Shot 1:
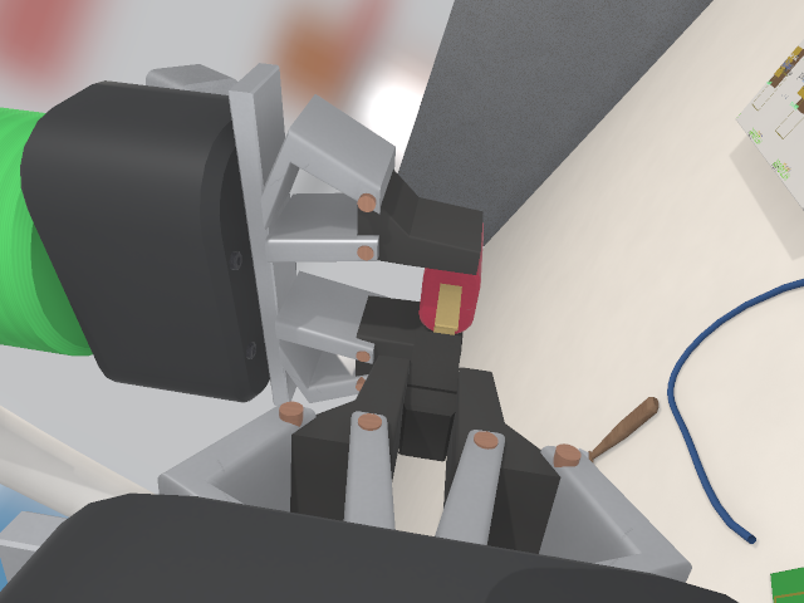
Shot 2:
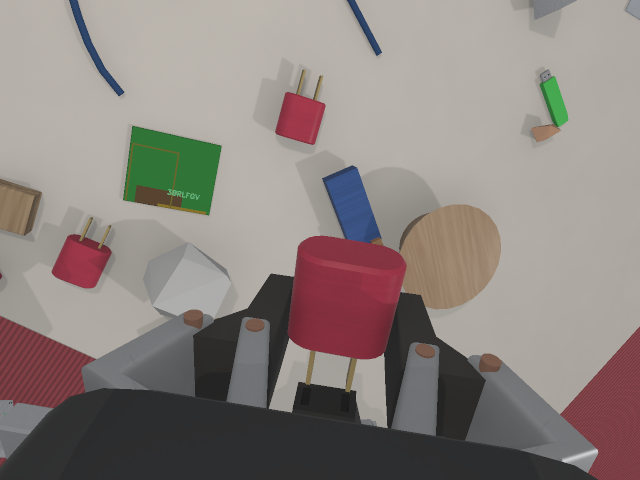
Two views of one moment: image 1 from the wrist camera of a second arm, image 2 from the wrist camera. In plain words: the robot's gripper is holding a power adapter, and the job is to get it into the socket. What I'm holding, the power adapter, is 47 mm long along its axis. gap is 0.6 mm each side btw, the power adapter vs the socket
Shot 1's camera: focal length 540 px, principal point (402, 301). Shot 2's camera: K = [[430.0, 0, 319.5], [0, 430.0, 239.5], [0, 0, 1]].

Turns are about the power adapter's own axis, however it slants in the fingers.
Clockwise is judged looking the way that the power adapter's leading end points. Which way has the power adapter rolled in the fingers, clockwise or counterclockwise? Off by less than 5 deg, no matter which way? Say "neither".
neither
